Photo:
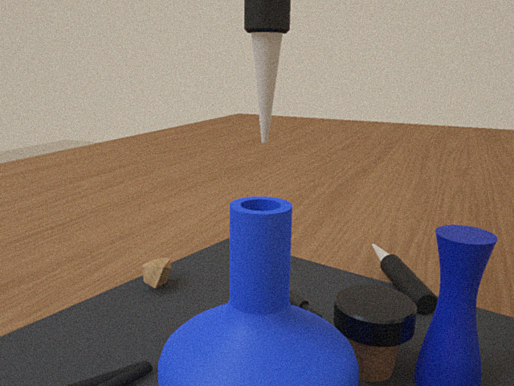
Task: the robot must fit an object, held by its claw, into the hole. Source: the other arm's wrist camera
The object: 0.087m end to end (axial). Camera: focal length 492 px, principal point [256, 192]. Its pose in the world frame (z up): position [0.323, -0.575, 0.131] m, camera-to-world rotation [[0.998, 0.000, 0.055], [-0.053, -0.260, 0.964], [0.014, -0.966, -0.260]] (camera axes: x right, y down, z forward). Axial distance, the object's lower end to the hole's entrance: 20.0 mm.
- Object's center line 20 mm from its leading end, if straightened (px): [265, 76]
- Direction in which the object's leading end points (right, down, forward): [-0.02, 0.96, 0.26]
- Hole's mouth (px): [260, 204]

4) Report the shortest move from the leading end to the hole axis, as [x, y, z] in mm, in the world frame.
[-0.9, -1.3, 0.0]

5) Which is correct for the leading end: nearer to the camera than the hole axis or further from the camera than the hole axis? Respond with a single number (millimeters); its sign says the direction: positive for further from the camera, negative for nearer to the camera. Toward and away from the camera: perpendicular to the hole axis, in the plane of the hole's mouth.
+1.4
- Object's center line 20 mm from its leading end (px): [266, 76]
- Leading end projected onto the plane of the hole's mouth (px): [263, 203]
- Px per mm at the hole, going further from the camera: 0.9
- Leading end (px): [264, 142]

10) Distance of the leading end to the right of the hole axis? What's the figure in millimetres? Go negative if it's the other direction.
+0.8

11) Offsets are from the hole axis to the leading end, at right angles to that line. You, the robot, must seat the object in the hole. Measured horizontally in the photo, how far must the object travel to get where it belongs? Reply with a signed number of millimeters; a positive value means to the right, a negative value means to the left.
-0.8 mm

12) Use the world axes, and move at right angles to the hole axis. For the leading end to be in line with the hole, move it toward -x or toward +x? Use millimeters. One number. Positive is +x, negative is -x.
-0.9
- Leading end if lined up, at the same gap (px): [262, 143]

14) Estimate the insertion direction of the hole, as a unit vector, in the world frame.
[0.00, 0.00, -1.00]
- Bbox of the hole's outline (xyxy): [240, 199, 281, 210]

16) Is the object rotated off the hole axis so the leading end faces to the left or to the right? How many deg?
0°

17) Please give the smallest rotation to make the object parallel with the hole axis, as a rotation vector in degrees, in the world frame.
[0, 0, 0]
